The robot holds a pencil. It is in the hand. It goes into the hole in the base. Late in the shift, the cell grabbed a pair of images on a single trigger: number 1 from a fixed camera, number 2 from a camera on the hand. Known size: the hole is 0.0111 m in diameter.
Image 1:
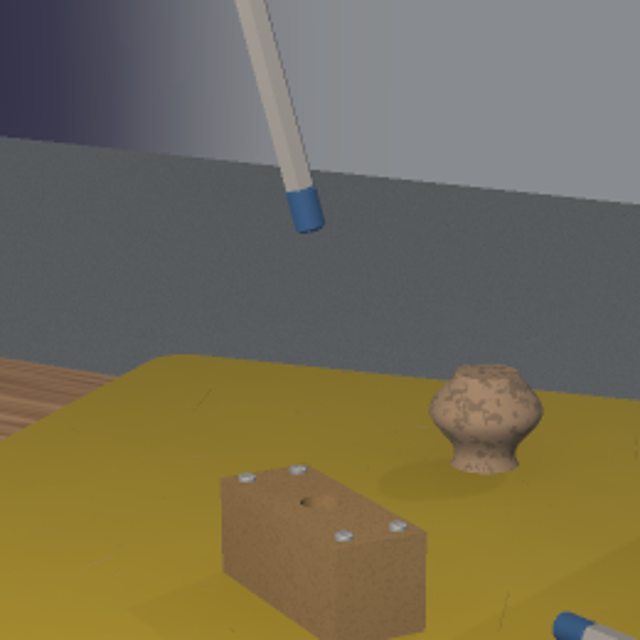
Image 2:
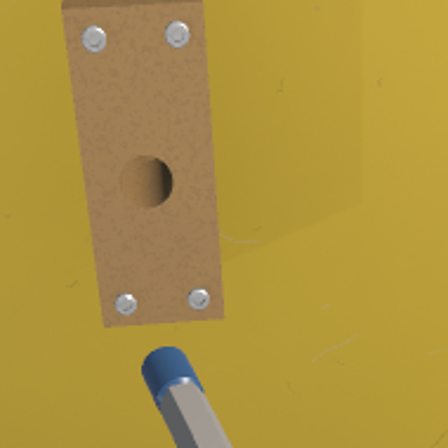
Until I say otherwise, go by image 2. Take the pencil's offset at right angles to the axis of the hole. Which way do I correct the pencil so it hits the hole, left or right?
left

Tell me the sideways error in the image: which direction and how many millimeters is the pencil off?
Right, 1.0 mm

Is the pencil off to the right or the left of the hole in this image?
The right

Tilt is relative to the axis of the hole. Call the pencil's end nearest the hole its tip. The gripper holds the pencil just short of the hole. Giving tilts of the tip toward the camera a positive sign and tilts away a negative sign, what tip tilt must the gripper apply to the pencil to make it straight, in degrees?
-6°

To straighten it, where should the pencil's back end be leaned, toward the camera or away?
It should be leaned toward the camera.

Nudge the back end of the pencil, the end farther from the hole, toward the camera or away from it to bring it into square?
Toward the camera

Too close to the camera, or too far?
Too far.

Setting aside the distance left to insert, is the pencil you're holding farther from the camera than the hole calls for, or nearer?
Farther

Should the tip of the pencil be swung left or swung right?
It should be swung right.
